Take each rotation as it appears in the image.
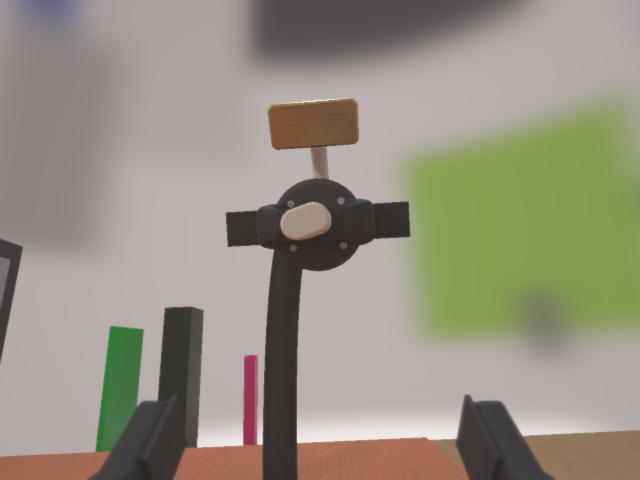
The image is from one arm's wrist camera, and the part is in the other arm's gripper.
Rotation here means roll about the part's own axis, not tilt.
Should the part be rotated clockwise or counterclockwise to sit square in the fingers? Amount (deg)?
clockwise, 16.3 deg
